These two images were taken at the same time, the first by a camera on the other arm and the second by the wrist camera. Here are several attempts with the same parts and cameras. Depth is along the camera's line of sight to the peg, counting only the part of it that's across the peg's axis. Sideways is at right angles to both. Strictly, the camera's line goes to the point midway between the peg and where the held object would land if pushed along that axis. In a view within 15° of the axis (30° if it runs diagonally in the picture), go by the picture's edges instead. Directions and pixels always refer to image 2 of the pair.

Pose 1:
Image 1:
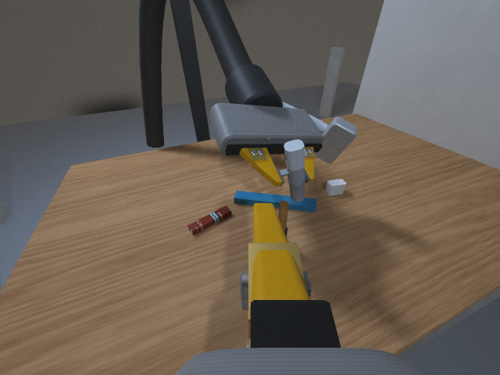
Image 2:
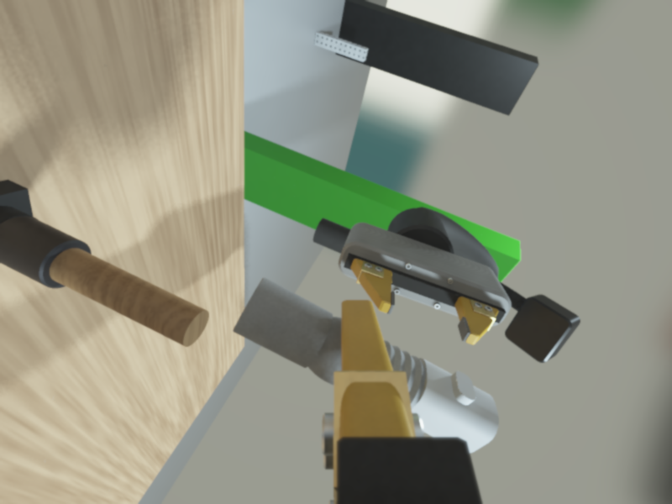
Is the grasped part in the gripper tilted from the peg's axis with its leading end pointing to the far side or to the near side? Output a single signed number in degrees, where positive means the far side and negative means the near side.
-15
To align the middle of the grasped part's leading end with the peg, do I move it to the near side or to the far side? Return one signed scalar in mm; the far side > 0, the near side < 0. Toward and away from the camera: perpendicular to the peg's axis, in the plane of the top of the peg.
8.9
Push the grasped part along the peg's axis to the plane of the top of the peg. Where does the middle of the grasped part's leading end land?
(208, 284)
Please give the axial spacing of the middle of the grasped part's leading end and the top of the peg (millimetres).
12.9

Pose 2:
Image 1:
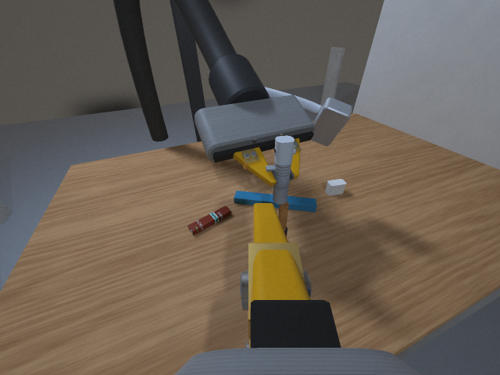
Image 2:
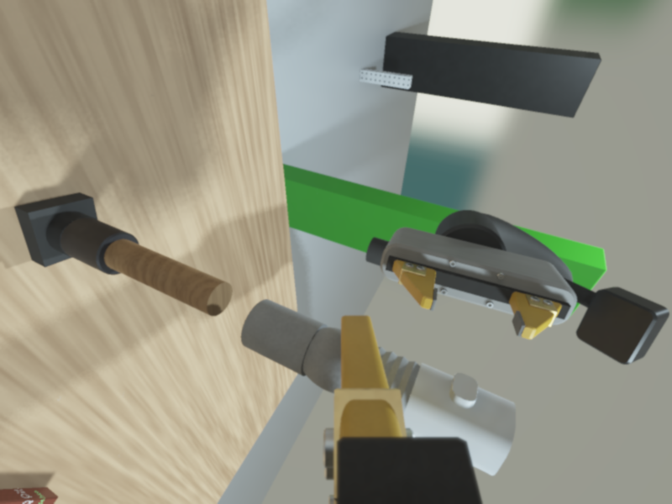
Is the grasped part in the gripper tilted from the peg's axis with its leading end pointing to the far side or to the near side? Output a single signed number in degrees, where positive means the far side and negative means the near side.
0
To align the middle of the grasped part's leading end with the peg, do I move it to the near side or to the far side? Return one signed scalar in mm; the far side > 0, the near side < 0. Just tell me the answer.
-8.5
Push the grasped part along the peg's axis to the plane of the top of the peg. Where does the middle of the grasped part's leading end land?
(230, 310)
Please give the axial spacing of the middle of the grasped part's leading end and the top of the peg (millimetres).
11.4

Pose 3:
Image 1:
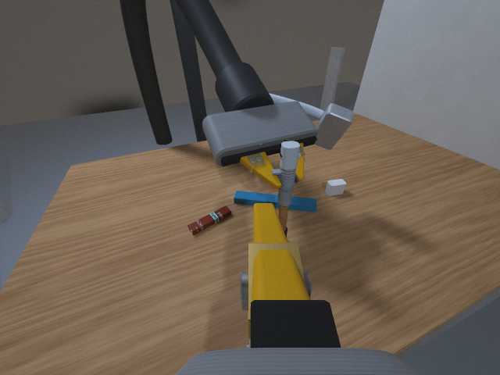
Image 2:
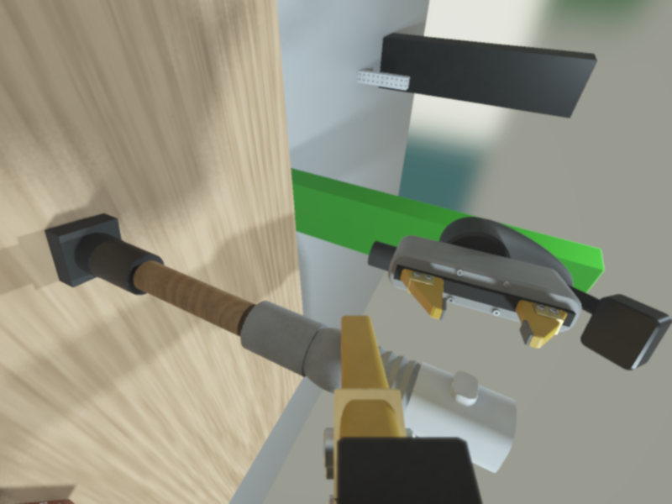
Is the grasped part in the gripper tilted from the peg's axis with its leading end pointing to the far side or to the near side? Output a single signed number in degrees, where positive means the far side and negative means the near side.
0
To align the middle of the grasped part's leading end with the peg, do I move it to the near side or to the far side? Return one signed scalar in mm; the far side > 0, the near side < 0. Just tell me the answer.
0.0
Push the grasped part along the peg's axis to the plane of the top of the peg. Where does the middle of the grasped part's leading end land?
(248, 320)
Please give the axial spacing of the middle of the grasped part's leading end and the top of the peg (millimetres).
3.1
